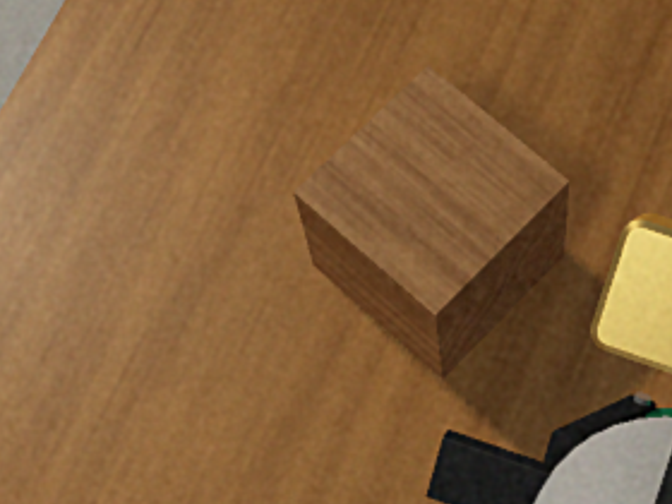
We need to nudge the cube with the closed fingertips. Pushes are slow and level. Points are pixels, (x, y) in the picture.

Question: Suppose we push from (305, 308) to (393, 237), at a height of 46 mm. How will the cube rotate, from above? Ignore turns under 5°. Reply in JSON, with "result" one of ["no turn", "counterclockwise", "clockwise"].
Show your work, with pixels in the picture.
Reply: In the picture, it goes mostly right.
The center of mass is at (435, 225). Projected to the push's height, it's at (433, 204).
The push's line passes through the center of mass.
Pushing right, through the center of mass, slides it with almost no turn.
Answer: {"result": "no turn"}
